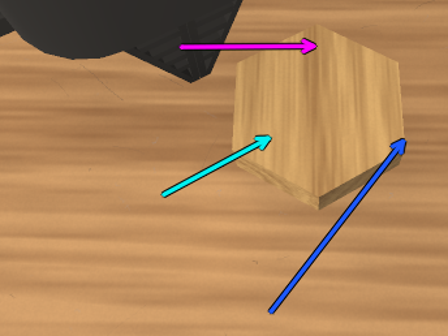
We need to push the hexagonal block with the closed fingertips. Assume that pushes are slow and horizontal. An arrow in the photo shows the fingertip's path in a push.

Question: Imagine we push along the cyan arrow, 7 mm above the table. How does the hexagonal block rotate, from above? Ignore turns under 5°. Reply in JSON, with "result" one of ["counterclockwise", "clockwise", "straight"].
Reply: {"result": "straight"}
